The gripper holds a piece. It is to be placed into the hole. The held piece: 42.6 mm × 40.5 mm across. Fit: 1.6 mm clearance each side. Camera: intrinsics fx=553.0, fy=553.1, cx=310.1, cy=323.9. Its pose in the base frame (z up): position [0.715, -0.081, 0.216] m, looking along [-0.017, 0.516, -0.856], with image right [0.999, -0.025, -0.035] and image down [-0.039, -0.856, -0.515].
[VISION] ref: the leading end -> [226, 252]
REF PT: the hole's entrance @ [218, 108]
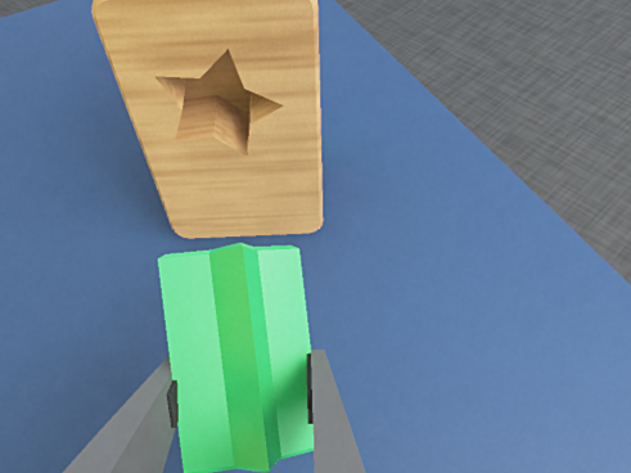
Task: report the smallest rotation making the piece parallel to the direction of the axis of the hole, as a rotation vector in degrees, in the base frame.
[-32, 0, -5]
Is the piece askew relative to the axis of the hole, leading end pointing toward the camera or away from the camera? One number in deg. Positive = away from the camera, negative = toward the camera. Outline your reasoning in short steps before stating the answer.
If it were straight, the piece would be seen about 52° from end-on
It's seen about 83° from end-on
Its tail end leans 83 - 52 = 31° away from the camera, so its leading end points toward the camera
So: -31
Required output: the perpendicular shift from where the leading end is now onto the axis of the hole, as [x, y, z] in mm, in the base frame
[-8.1, 0.0, -4.4]
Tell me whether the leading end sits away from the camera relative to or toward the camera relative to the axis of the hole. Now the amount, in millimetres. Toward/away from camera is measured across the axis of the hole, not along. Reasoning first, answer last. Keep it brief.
Leading end at [226, 252], hole at [218, 108]
Gap along the axis ≈ 74.4 mm
Pushed straight in, it lands at [237, 97]
Its miss has a component of 13.6 px toward the camera
Scale that way ≈ 2.22 px/mm
Offset = 13.6 / 2.22 = 6.1 mm
So: Toward, 6.1 mm
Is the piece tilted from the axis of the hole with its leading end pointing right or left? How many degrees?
Left, 11 deg
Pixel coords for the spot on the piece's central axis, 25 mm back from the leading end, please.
[236, 333]
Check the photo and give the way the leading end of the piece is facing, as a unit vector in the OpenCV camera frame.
[-0.11, -0.99, -0.02]
